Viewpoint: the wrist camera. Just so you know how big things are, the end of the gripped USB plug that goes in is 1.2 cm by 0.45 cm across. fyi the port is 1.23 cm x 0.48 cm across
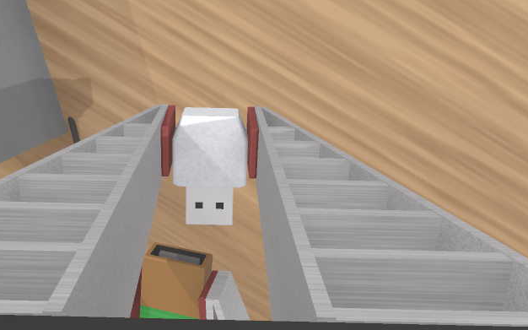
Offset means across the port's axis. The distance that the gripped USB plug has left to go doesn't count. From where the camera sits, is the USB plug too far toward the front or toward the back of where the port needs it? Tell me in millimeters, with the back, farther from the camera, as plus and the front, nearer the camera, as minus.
+16.6 mm

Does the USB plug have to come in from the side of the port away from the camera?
Yes

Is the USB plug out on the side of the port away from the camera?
Yes

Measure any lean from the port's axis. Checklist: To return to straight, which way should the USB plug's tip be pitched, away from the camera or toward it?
The tip should be pitched 2.3° toward the camera.

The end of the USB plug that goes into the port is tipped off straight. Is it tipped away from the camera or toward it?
away

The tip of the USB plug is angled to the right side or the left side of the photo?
It is angled to the right side.

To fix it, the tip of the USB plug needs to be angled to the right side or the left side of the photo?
It needs to be angled to the left side.

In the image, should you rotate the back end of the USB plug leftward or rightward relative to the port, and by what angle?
Rightward, 3.8°

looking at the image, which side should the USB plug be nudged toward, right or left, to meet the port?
left

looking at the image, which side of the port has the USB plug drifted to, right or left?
right

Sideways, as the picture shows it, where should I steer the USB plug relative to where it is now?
Further left

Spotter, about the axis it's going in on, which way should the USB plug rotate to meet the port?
Clockwise
